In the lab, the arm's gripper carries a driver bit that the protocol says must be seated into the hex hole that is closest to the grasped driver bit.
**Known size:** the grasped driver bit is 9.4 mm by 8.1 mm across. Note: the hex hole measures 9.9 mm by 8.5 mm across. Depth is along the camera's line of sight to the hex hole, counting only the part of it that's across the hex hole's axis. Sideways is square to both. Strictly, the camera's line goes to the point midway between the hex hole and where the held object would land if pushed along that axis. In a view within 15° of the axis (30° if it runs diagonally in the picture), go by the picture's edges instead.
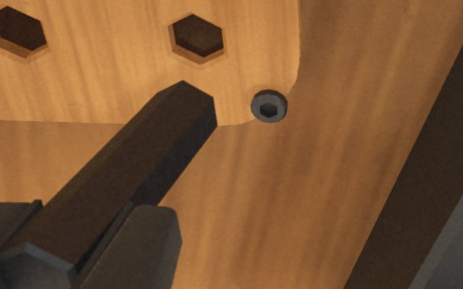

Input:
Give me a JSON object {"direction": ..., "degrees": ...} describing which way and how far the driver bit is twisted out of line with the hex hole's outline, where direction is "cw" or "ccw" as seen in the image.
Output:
{"direction": "ccw", "degrees": 3.1}

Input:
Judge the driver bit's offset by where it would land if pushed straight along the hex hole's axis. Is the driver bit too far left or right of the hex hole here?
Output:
right

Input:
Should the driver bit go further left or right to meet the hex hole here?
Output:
left

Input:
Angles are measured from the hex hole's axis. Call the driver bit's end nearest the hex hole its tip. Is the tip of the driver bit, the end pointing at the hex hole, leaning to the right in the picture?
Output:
Yes
